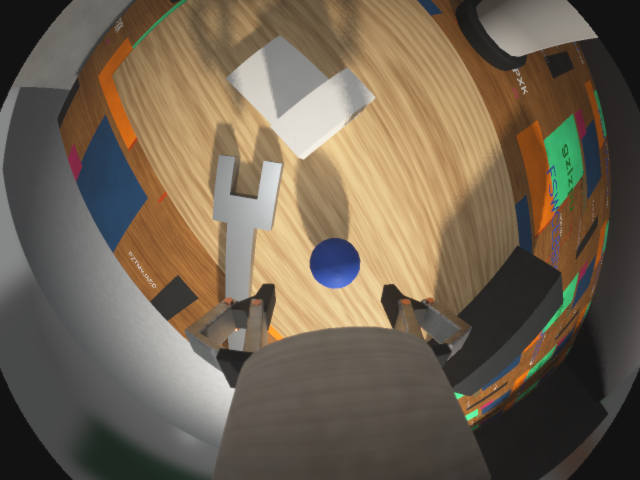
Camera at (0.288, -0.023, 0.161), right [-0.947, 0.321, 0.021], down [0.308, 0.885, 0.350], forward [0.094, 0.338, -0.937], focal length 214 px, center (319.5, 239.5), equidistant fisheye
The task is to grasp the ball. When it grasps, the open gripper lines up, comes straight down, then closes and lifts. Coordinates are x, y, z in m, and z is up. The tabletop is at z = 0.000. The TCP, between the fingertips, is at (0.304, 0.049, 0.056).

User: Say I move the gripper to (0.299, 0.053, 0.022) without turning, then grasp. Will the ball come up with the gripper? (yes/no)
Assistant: yes
